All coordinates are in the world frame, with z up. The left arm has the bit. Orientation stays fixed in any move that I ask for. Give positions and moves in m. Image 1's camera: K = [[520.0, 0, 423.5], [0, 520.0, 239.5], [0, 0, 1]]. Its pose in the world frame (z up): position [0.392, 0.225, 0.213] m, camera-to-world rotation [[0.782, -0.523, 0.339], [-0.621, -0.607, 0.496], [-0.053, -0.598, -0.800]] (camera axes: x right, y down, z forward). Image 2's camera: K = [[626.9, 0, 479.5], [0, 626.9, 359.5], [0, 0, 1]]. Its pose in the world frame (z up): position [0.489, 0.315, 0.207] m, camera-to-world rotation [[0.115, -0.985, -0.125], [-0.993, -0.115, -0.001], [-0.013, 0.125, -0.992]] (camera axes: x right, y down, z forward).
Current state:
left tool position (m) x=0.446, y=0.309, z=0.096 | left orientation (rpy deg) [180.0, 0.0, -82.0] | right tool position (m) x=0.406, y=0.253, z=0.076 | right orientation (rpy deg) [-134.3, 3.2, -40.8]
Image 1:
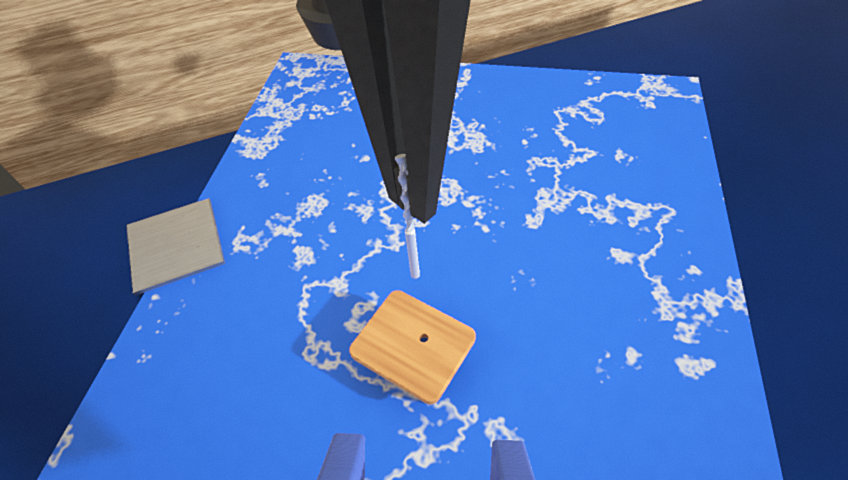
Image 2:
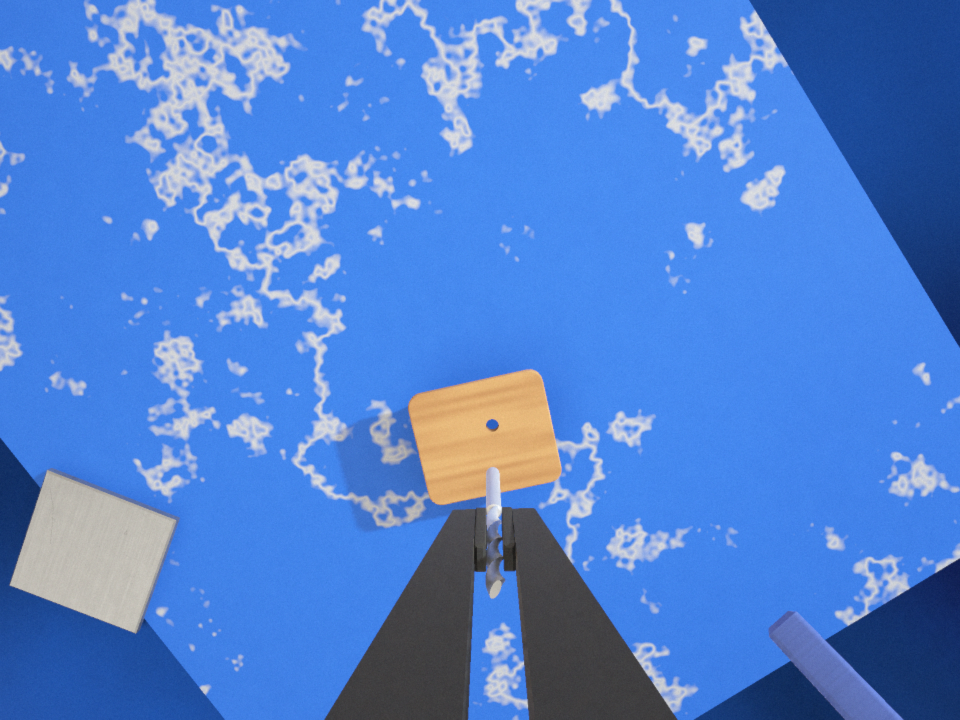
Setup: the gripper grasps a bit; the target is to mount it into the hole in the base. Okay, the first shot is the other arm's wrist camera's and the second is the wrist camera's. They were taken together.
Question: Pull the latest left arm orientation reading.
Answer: [180.0, 0.0, -82.0]
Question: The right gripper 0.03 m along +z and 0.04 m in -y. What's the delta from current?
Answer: x=0.000, y=-0.040, z=0.030
